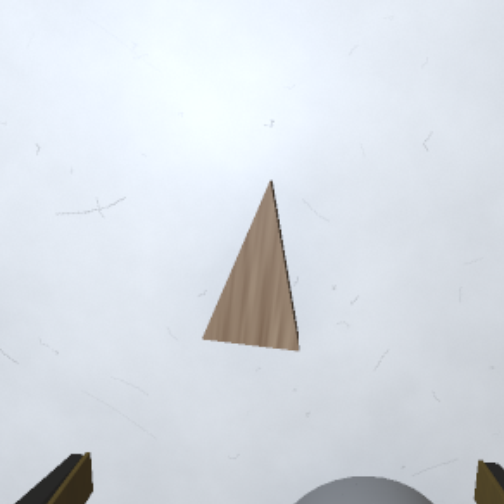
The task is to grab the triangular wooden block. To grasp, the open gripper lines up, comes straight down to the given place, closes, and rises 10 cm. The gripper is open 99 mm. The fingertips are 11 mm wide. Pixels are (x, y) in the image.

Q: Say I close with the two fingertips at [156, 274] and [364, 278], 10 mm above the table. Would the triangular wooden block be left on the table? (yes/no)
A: no
